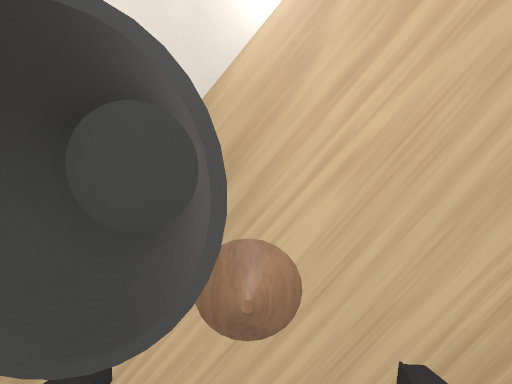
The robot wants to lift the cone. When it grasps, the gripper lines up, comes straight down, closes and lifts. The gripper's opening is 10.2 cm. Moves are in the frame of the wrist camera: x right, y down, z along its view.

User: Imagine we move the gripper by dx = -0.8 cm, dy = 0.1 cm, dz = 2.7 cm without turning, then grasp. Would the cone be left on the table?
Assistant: Yes

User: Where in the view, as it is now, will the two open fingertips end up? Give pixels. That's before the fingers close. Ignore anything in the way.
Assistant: [120, 336] and [354, 345]
